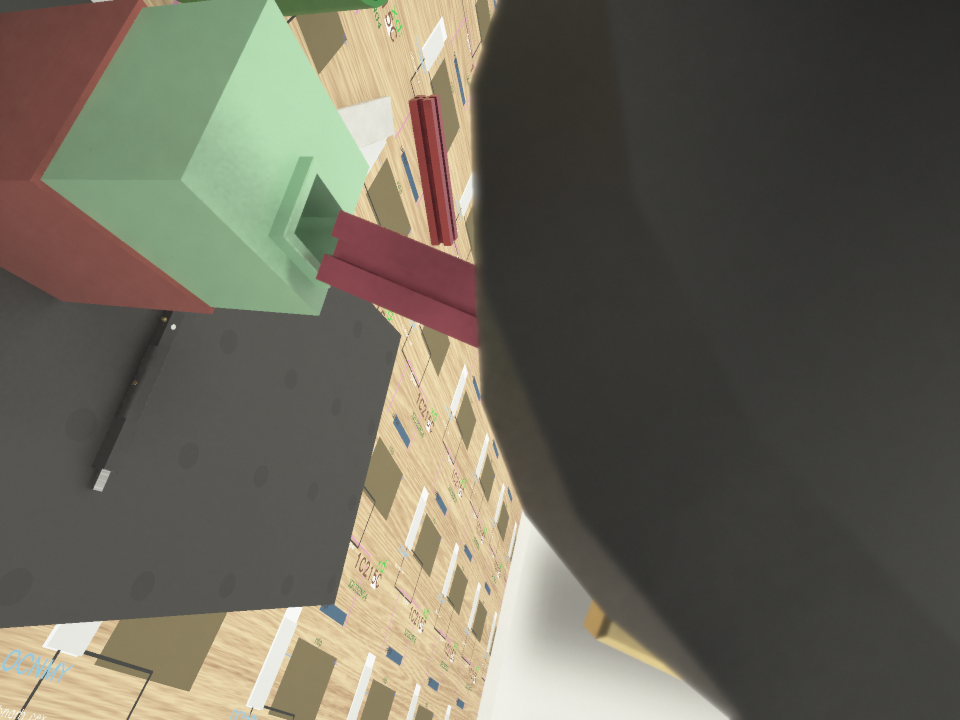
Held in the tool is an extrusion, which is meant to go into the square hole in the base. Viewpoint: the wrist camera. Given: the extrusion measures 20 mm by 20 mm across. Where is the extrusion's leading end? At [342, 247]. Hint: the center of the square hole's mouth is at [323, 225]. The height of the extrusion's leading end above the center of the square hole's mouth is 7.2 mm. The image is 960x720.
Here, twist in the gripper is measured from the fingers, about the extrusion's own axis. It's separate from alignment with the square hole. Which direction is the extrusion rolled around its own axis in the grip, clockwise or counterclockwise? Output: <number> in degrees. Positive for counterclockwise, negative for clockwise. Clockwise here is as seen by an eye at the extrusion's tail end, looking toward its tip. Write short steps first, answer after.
Across its tip, its midline runs from [330, 280] to [353, 215]
Square in the fingers, that would run from [325, 277] to [357, 219]
So it's rolled about 23° counterclockwise
=> 23
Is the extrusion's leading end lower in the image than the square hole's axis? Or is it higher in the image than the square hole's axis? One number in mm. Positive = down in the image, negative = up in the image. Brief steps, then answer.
Tip at [342, 247], square hole at [323, 225]
Gap along the axis ≈ 7.2 mm
Pushed straight in, it lands at [320, 247]
Its miss has a component of 22.1 px down in the image
Scale that way ≈ 3.48 px/mm
Offset = 22.1 / 3.48 = 6.4 mm
=> 6.4
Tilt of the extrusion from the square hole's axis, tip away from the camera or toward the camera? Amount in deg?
6° toward
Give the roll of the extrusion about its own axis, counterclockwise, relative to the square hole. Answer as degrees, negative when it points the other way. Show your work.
Across its tip, its midline runs from [330, 280] to [353, 215]
Matched to the square hole, that would run from [325, 275] to [358, 221]
So it's rolled about 28° counterclockwise
=> 28
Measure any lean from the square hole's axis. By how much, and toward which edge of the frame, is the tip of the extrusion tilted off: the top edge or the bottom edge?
19° toward the top edge
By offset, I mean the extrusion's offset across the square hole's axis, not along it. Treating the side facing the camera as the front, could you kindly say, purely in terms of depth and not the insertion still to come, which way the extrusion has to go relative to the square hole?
Toward the back
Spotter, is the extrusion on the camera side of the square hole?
Yes
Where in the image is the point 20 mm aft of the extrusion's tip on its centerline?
[404, 273]
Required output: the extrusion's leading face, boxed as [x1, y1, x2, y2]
[315, 209, 366, 281]
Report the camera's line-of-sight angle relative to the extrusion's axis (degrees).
67
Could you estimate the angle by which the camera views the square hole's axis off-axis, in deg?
58
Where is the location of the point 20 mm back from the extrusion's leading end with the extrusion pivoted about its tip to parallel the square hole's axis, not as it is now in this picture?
[405, 250]
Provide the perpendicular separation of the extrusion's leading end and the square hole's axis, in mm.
6.6
